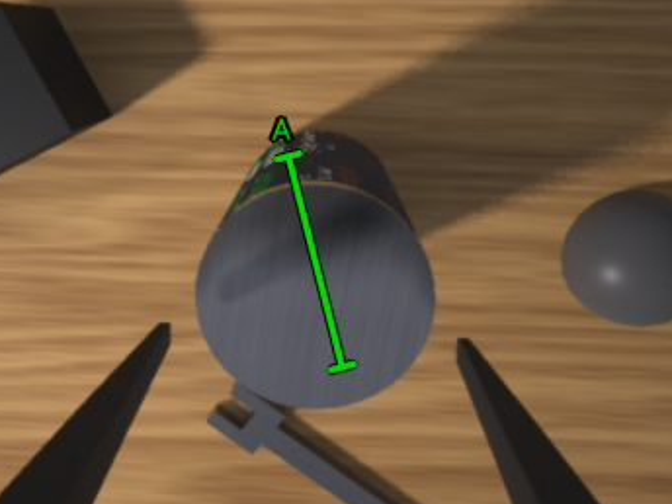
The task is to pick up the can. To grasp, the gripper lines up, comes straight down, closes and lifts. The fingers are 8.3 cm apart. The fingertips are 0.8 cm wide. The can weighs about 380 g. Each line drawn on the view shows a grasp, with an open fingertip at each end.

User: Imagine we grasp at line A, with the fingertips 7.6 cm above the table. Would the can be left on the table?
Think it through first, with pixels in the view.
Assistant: Open fingertips: [288, 156] and [342, 366]
Way in: clear.
The fingers overlap it by 3.4 cm from their tips.
Width at the pads: 7.3 cm
Once gripped, the pads press on it head-on.
Weight: about 380 g
Center of mass: [316, 241], 0.0 cm horizontally from the middle of where it's gripped
The pads can hold that.
Answer: No
